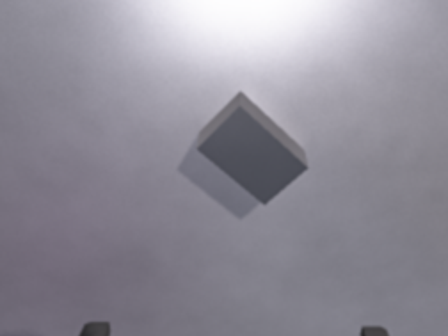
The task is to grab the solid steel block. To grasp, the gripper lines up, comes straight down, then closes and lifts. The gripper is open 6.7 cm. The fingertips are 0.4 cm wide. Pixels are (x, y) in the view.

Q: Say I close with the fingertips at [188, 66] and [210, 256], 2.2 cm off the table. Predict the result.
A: The fingers miss it, and close on air.
